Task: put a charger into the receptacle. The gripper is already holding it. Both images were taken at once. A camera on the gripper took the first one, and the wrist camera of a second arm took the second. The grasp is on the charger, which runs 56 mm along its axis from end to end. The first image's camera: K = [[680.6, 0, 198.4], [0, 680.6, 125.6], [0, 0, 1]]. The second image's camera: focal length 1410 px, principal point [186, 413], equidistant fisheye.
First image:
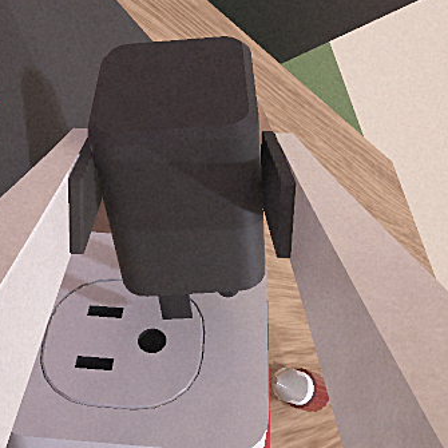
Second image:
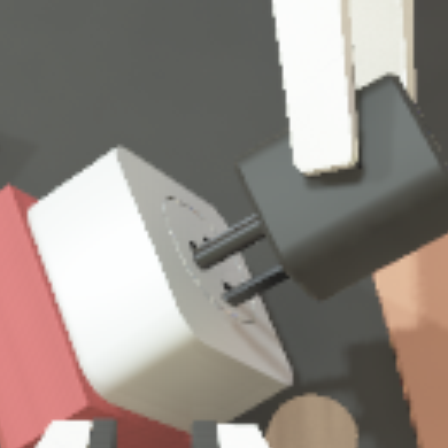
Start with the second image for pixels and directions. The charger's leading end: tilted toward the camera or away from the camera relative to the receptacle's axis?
toward
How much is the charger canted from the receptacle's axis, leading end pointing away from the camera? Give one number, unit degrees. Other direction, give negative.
-6.2
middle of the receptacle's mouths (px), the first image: [124, 338]
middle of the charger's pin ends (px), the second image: [207, 270]
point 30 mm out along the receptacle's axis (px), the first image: [118, 240]
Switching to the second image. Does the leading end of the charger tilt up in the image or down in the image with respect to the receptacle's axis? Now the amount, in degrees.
up, 3.3°
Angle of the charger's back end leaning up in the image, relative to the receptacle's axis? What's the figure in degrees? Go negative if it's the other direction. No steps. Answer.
-3.3
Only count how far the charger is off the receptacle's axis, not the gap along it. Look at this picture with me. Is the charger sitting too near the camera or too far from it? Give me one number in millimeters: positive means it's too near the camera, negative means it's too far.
+18.8 mm
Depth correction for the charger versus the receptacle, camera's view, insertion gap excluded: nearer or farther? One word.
farther
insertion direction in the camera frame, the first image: [-0.03, 0.79, 0.61]
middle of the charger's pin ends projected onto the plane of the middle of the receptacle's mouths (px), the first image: [201, 302]
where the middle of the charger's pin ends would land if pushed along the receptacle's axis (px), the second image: [192, 279]
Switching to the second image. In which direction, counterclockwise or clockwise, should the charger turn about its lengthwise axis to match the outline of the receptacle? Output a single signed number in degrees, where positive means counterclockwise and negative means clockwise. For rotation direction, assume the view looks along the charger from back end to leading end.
-4.1
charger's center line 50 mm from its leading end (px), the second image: [413, 156]
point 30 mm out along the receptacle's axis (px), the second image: [320, 190]
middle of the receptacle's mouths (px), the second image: [210, 260]
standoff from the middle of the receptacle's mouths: 0.38 cm
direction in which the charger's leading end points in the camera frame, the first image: [0.09, 0.79, 0.60]
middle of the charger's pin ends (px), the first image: [201, 291]
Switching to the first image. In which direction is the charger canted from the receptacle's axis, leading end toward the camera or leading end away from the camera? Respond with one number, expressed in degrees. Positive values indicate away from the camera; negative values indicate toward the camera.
-0.6
